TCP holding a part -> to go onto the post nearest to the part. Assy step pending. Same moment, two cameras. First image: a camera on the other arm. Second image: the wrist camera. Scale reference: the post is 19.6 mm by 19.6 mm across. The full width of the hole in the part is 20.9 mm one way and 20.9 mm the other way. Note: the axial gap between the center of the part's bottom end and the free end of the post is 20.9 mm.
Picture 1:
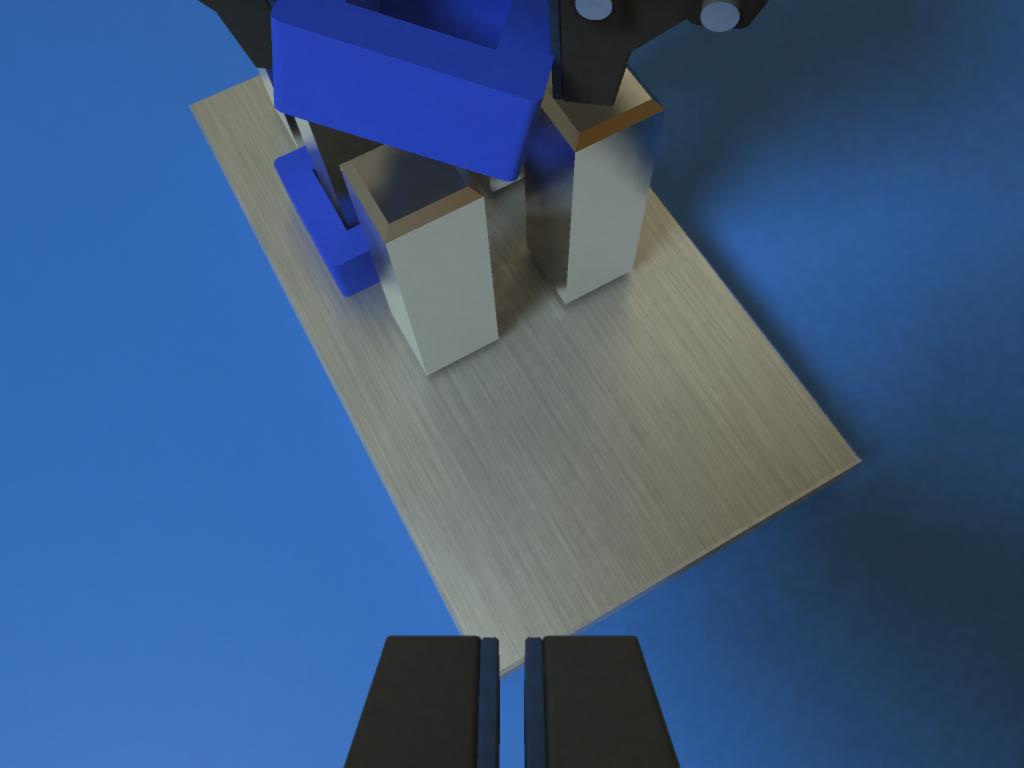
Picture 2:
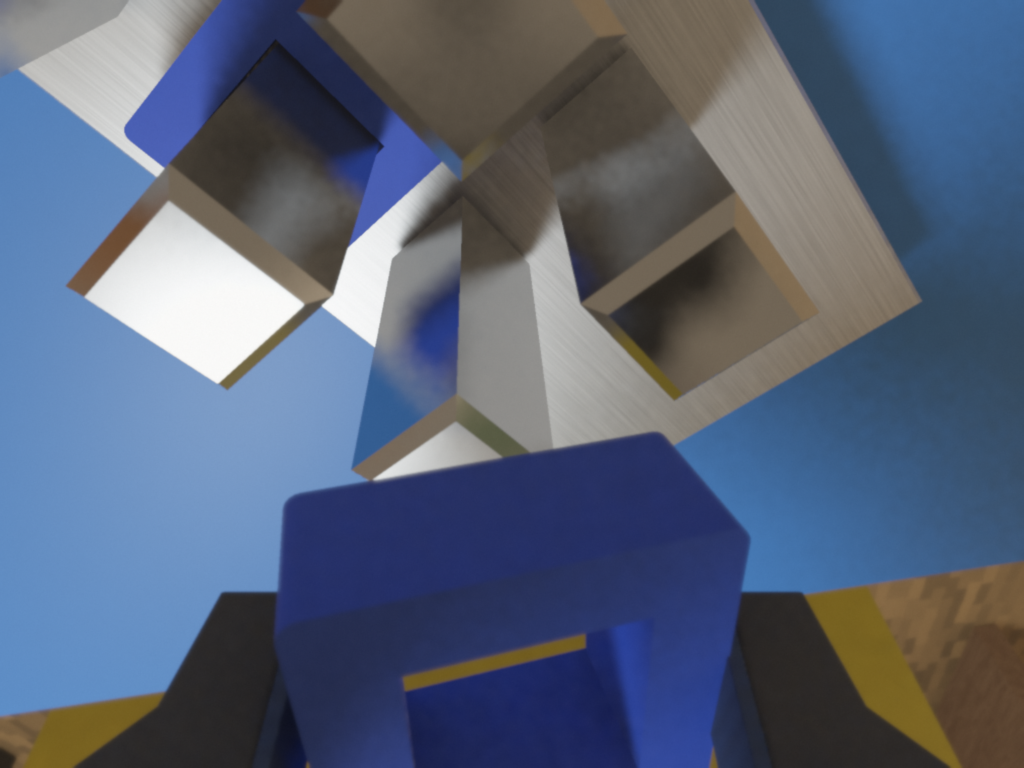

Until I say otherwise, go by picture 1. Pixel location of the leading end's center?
(425, 72)

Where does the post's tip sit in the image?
(408, 173)

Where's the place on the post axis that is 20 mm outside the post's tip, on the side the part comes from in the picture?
(390, 93)

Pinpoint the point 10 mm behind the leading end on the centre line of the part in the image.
(434, 15)

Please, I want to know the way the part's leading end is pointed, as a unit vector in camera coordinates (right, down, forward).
[-0.22, 0.51, 0.83]

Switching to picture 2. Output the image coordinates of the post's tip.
(454, 482)

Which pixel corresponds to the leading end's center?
(493, 601)

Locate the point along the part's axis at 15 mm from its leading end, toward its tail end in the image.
(533, 729)

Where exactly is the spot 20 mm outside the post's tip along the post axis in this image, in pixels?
(450, 618)

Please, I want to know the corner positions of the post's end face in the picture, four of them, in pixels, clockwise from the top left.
(370, 481), (456, 421), (537, 483), (453, 534)

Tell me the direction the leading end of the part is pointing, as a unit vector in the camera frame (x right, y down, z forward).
[-0.25, -0.46, 0.85]

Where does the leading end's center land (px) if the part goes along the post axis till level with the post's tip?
(490, 458)

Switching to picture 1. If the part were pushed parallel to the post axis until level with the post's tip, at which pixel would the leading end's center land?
(440, 158)

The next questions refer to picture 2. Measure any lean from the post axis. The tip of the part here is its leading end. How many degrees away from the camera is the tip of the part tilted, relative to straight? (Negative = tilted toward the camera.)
12°

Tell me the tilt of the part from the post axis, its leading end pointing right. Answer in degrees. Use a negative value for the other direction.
-12

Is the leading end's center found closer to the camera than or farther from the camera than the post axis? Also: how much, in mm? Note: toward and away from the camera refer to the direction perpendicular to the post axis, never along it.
Closer, 5 mm

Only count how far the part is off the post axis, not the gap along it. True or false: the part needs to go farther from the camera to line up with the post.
True

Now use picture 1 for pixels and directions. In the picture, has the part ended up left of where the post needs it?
No

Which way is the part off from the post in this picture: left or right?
right

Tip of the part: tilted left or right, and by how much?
Left by 16°

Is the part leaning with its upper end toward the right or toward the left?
Its upper end is leaning toward the right.

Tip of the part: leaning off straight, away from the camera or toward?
Toward

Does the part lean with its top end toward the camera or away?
away
